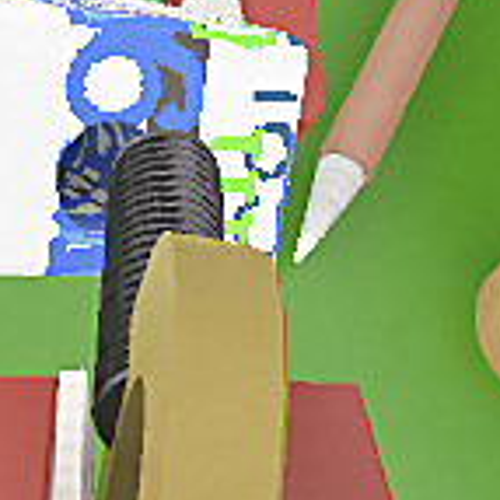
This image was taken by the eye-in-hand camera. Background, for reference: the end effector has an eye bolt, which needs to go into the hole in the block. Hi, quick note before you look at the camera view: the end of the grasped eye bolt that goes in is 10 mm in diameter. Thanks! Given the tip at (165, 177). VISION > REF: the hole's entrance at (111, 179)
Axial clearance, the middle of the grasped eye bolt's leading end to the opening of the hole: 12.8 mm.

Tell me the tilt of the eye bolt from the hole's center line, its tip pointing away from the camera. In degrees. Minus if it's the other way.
12

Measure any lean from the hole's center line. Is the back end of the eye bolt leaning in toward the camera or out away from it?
toward

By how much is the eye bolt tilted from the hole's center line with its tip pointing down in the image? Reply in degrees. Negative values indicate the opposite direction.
-27

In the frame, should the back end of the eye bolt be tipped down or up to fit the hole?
up

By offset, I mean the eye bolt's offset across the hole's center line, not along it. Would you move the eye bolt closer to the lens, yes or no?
No

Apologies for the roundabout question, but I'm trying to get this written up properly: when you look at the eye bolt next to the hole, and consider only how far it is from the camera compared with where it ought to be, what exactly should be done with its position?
Move it farther from the camera
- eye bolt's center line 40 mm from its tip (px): (161, 490)
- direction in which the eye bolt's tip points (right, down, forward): [0.01, -0.68, 0.73]
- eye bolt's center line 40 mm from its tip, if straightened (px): (421, 306)
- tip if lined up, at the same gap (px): (164, 208)
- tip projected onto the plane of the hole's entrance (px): (112, 150)
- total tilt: 29 deg
